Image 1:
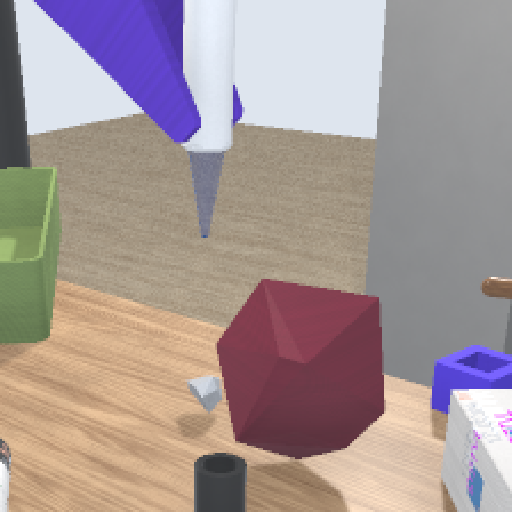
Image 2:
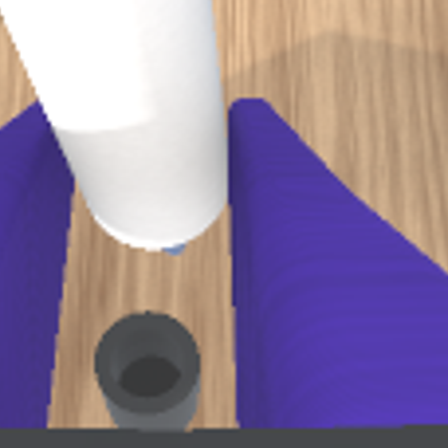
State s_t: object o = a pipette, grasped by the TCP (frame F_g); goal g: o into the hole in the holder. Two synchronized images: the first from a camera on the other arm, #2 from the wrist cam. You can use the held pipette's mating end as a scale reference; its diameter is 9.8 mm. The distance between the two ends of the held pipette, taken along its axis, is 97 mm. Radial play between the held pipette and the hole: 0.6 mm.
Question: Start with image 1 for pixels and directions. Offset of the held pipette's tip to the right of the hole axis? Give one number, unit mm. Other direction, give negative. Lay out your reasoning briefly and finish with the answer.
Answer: Bottom at [204, 236], hole at [220, 464]
Gap along the axis ≈ 72.6 mm
Pushed straight in, it lands at [206, 469]
Its miss has a component of 14.2 px to the left
Scale that way ≈ 3.23 px/mm
Offset = 14.2 / 3.23 = 4.4 mm
Final answer: -4.4

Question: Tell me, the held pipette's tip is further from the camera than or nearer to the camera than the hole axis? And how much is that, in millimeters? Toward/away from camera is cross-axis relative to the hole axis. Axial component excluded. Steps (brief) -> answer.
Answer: Bottom at [204, 236], hole at [220, 464]
Gap along the axis ≈ 72.6 mm
Pushed straight in, it lands at [206, 469]
Its miss has a component of 4.4 px nearer to the camera
Scale that way ≈ 1.52 px/mm
Offset = 4.4 / 1.52 = 2.9 mm
Final answer: 2.9 mm nearer

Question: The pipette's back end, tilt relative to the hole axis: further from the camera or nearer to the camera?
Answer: Further

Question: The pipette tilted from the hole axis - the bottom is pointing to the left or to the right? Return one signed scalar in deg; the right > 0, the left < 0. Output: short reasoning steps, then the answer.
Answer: Bottom at [204, 236]
50 mm back along its center line: [209, 37]
If it were straight, that would be at [203, 38]
The difference has a component of 5.7 px to the right
At about 3.99 px/mm, that's 5.7 / 3.99 = 1.4 mm
Its back end leans asin(1.4 / 50) = 2° that way, so its bottom points to the left
Final answer: -2
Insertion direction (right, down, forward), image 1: [0.04, 0.88, 0.48]
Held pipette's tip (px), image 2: [175, 246]
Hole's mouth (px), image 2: [147, 362]
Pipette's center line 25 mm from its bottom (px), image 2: [155, 173]
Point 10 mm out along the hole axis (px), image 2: [145, 349]
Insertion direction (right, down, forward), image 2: [0.06, 0.44, 0.90]
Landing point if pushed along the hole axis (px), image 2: [180, 371]

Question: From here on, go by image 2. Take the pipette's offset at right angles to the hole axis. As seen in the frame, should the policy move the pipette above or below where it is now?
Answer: Above

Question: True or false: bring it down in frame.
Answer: False
